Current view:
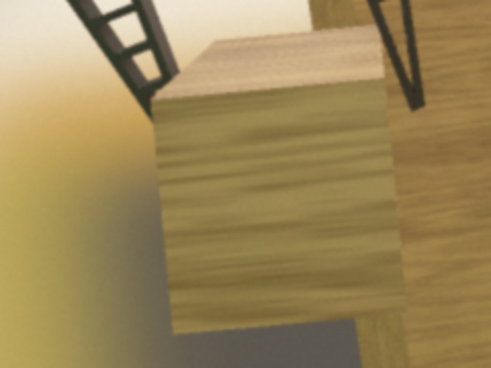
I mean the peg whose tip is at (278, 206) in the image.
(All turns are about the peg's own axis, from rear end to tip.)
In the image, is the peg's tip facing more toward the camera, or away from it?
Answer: toward

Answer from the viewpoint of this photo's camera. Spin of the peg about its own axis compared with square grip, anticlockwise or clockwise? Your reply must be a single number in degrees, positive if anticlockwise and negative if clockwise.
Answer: -16

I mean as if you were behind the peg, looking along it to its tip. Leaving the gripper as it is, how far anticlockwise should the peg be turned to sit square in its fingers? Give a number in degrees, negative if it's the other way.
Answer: -16
